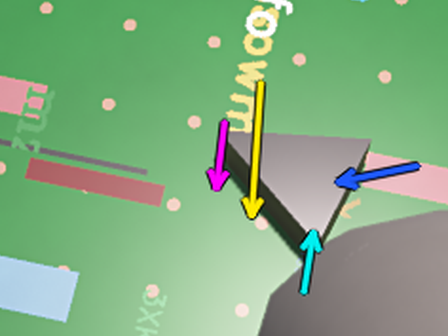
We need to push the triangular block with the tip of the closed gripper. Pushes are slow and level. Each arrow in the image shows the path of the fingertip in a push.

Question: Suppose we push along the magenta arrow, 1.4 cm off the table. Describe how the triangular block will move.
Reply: It slides, and turns counterclockwise by about 40° (seen from above).
